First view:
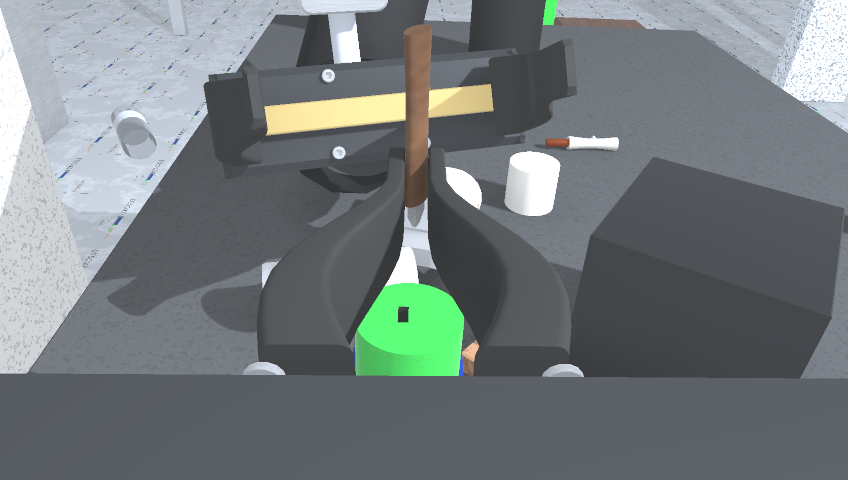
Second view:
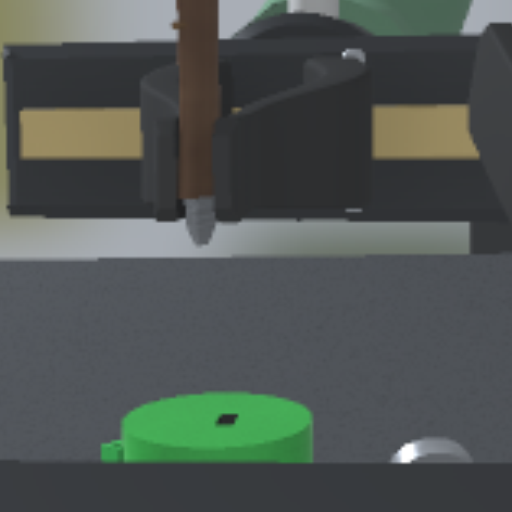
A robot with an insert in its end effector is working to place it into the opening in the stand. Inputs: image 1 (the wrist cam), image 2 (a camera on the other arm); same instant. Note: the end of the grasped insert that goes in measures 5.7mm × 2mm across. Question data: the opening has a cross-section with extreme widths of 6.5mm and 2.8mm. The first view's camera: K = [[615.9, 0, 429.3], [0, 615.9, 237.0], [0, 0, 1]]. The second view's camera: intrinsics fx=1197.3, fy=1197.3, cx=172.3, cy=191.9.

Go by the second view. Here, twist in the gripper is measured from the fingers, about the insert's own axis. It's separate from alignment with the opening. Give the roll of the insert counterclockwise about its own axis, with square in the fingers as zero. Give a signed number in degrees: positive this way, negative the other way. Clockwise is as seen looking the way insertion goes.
-22

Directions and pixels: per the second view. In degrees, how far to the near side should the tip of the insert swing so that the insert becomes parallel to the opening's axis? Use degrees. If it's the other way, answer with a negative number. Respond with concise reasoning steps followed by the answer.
If it were straight, the insert would be seen about 82° from end-on
It's seen about 81° from end-on
Its upper end leans 82 - 81 = 1° to the near side, so its tip points to the far side
=> 1

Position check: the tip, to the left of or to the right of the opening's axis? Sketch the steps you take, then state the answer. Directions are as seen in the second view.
Tip at [202, 244], opening at [226, 419]
Gap along the axis ≈ 27.0 mm
Pushed straight in, it lands at [209, 422]
Its miss has a component of 17.6 px left
Scale that way ≈ 6.63 px/mm
Offset = 17.6 / 6.63 = 2.7 mm
=> left

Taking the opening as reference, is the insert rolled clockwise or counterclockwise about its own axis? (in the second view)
clockwise
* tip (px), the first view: [415, 224]
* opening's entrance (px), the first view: [403, 314]
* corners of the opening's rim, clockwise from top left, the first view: [398, 306], [408, 306], [408, 322], [397, 322]
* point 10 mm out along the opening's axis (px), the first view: [404, 284]
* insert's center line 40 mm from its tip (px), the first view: [417, 59]
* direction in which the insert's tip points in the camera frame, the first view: [-0.02, 0.85, 0.53]
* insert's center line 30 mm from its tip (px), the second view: [198, 40]
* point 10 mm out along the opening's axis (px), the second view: [224, 354]
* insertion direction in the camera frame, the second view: [0.04, 0.99, 0.10]
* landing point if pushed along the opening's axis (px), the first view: [412, 310]
